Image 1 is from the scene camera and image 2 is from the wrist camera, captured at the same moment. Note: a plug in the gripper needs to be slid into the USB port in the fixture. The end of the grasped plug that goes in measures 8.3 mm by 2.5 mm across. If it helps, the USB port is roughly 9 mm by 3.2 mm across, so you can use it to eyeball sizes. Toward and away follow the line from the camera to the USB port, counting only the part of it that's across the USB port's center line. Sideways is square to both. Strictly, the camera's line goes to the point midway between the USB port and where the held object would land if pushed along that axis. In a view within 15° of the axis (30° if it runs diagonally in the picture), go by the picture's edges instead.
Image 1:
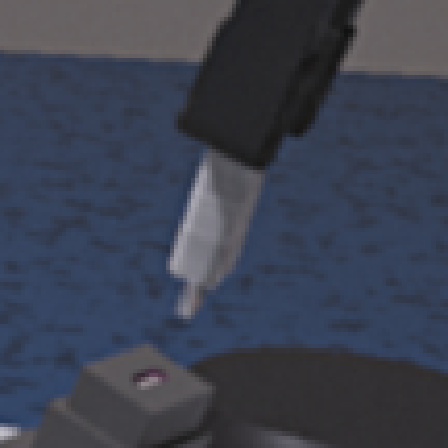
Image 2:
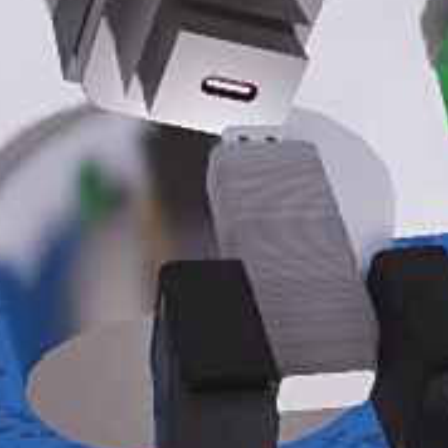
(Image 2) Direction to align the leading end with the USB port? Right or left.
Left
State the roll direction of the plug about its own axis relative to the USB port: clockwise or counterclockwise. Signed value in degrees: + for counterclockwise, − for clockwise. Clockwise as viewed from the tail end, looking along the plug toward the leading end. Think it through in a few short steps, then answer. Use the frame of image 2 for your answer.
Across its leading end, its midline runs from (221, 131) to (281, 130)
Matched to the USB port, that would run from (223, 125) to (279, 136)
So it's rolled about 14° counterclockwise
=> +14
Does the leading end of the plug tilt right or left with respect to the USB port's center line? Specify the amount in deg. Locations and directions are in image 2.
3° right
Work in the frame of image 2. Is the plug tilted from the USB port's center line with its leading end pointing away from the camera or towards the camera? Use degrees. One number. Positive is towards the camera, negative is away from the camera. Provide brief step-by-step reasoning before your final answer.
If it were straight, the plug would be seen about 35° from end-on
It's seen about 39° from end-on
Its tail end leans 39 - 35 = 4° away from the camera, so its leading end points towards the camera
=> +4
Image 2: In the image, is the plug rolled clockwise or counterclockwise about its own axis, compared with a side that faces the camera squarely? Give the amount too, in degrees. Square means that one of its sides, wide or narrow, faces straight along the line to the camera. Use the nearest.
21° clockwise
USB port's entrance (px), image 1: (149, 377)
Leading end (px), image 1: (188, 309)
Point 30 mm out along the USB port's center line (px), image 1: (218, 220)
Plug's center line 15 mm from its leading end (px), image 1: (215, 225)
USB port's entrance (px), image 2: (229, 89)
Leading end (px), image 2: (251, 131)
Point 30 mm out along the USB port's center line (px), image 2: (276, 209)
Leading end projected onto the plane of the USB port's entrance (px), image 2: (231, 80)
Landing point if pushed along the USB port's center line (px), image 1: (156, 381)
